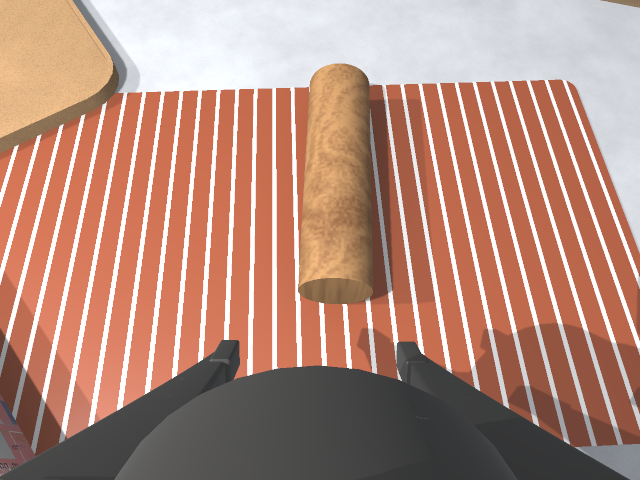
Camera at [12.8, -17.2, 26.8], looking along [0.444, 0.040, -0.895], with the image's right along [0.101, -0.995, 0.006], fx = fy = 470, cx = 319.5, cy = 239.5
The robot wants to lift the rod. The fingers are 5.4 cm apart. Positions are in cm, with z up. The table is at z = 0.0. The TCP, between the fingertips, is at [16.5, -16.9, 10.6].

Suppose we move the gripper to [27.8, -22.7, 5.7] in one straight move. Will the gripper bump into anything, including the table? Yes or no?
No

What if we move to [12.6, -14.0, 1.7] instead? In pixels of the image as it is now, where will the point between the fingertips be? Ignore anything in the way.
[248, 470]

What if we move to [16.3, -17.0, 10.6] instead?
[321, 359]
